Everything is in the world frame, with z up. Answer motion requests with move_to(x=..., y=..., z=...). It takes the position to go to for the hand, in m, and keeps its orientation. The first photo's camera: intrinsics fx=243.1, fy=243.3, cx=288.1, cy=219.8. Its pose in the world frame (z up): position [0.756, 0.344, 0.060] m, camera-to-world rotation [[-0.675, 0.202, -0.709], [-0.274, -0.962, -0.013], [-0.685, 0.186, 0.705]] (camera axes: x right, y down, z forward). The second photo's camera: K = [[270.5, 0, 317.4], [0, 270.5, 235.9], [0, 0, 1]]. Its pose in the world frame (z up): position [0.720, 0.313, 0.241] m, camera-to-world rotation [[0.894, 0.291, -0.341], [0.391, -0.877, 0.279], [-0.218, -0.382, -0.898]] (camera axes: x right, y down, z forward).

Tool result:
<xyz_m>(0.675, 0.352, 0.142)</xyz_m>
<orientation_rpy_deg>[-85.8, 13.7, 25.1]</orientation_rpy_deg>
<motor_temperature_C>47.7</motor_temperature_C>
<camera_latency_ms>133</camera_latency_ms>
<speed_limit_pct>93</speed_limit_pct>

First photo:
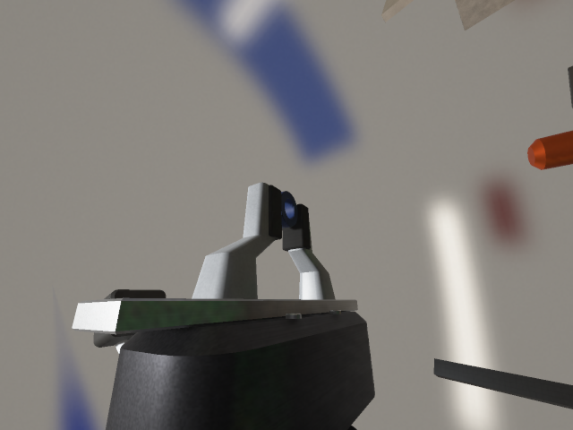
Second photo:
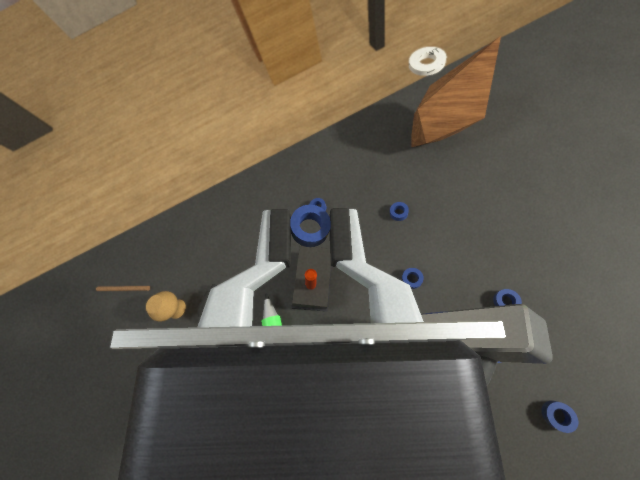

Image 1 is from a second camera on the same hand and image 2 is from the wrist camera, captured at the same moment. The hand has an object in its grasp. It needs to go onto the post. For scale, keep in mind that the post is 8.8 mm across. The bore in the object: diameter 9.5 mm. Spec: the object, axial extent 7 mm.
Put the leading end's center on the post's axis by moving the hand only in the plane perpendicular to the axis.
move_to(x=0.675, y=0.352, z=0.142)
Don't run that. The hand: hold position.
move_to(x=0.675, y=0.352, z=0.142)
